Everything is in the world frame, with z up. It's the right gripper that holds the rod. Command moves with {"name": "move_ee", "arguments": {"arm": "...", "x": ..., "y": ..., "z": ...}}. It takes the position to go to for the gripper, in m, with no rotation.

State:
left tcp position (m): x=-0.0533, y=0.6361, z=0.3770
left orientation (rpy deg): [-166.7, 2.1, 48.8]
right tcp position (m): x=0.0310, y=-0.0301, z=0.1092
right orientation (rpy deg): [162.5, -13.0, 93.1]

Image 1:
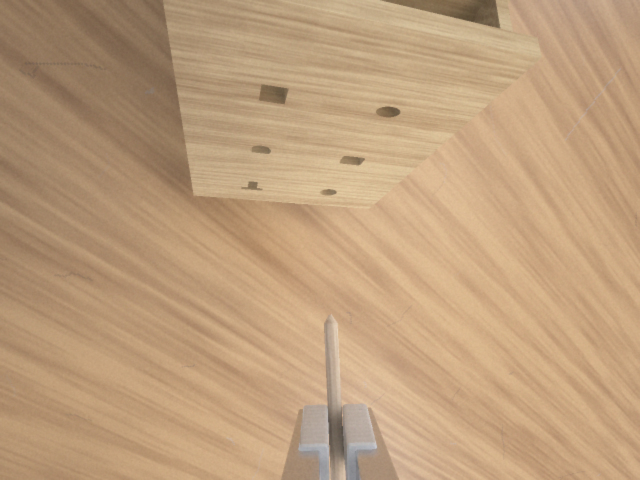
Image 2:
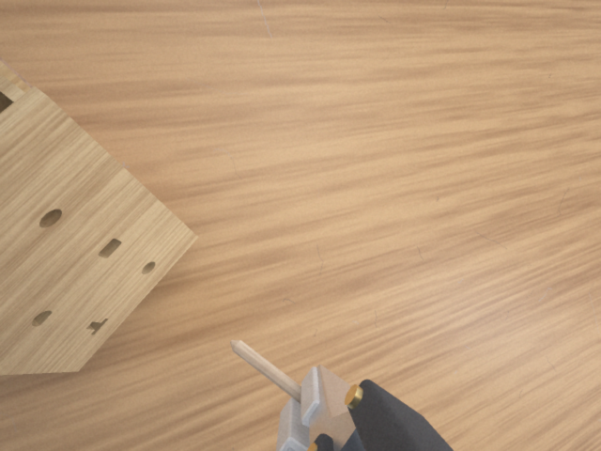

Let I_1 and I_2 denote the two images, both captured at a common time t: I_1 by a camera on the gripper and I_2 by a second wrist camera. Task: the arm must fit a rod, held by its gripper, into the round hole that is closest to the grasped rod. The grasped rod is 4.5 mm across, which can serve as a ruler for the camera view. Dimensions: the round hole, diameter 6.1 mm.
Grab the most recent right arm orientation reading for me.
[162.5, -13.0, 93.1]
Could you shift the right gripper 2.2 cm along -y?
{"name": "move_ee", "arguments": {"arm": "right", "x": 0.0310, "y": -0.0521, "z": 0.1092}}
